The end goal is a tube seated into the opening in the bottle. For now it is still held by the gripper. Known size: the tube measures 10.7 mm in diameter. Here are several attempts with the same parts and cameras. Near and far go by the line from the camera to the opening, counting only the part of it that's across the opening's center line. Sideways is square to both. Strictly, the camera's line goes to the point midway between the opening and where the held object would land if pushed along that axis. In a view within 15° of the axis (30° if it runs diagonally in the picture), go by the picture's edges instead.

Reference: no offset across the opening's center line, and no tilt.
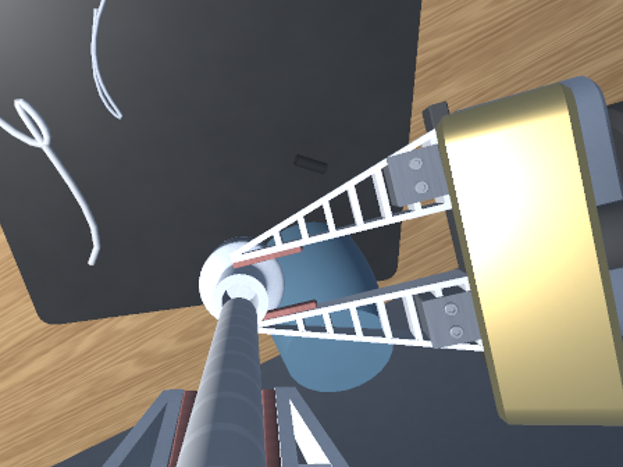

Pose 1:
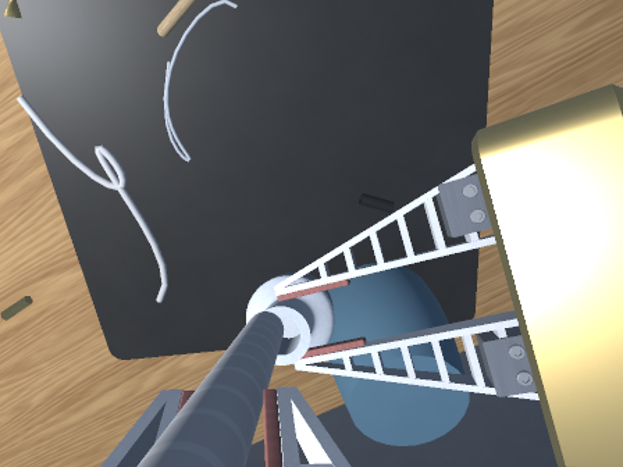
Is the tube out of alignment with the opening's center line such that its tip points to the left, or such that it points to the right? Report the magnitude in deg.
2° left
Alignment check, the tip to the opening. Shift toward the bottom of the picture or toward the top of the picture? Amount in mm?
4 mm down
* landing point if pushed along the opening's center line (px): [271, 322]
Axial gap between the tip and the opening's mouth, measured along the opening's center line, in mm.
Hard to tell when looking along the axis: roughly 1 to 17 mm. A side view would settle it.

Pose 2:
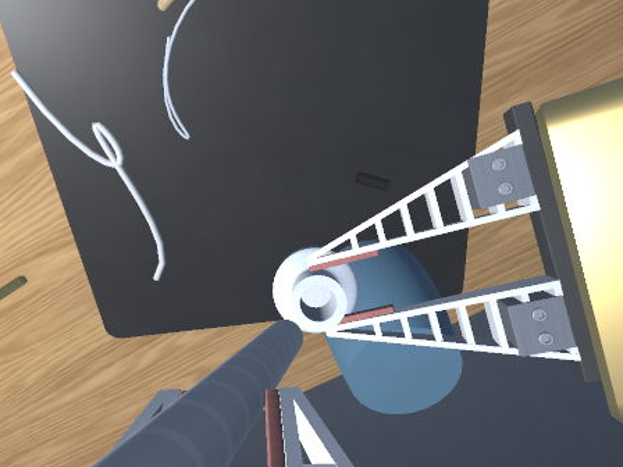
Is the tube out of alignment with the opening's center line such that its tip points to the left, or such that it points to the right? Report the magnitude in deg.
6° right
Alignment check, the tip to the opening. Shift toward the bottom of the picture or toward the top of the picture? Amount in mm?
7 mm up
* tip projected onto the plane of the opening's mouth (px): [287, 322]
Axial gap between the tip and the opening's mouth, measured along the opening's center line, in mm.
Hard to tell when looking along the axis: roughly 9 to 26 mm. A side view would settle it.

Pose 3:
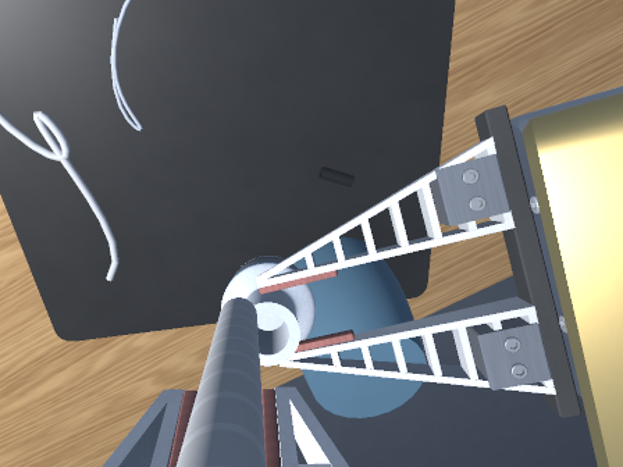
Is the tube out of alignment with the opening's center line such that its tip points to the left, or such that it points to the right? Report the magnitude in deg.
2° left
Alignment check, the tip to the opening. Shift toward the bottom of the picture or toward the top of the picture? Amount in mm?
6 mm down
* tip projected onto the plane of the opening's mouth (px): [238, 315]
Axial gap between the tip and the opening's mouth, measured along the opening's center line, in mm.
Hard to tell when looking along the axis: roughly 0 to 3 mm. A side view would settle it.

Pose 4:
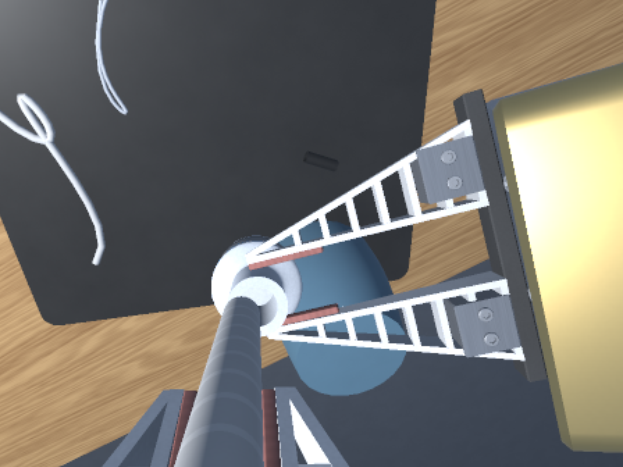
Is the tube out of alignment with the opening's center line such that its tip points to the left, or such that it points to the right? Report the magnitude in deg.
0°
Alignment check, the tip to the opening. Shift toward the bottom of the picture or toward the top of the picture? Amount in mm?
1 mm up
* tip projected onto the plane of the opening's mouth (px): [242, 308]
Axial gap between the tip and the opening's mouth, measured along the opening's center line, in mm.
Hard to tell when looking along the axis: roughly 0 to 11 mm. A side view would settle it.

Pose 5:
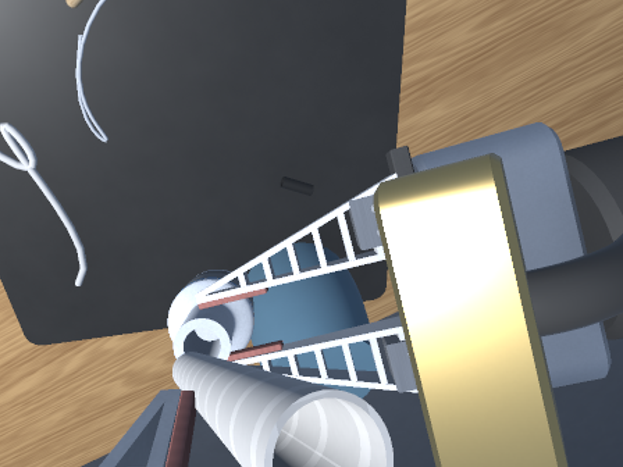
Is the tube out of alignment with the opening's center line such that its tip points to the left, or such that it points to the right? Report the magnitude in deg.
7° left
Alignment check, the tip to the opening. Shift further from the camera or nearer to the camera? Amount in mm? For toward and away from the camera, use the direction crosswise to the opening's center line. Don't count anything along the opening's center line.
2 mm nearer
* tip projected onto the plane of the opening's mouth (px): [199, 350]
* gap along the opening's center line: 21 mm

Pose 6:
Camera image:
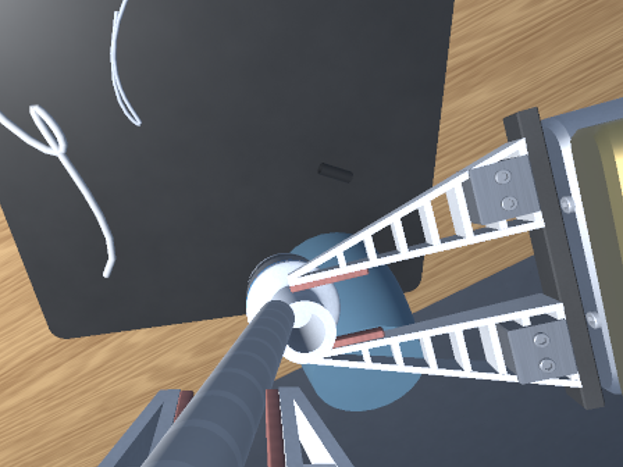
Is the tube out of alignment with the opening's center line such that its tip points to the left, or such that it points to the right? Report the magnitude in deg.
10° right
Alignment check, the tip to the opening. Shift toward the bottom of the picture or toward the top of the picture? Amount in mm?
5 mm down
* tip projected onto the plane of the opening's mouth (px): [276, 316]
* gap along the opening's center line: 2 mm

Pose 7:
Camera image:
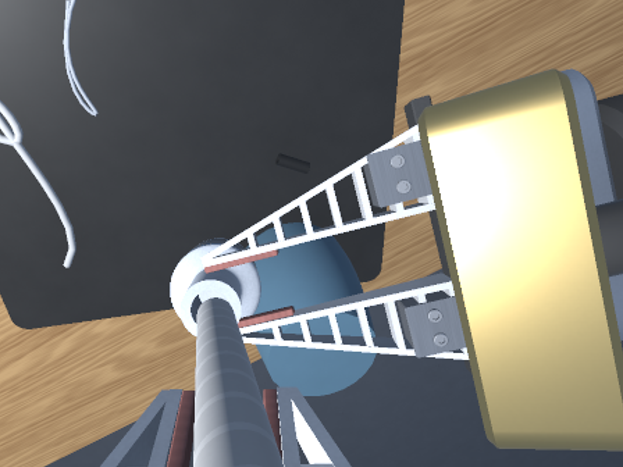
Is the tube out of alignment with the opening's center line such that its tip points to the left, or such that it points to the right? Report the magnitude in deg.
4° left
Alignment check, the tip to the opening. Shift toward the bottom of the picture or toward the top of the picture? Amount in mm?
0 mm
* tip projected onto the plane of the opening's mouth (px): [216, 309]
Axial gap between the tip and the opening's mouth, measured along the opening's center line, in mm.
Hard to tell when looking along the axis: roughly 0 to 12 mm. A side view would settle it.
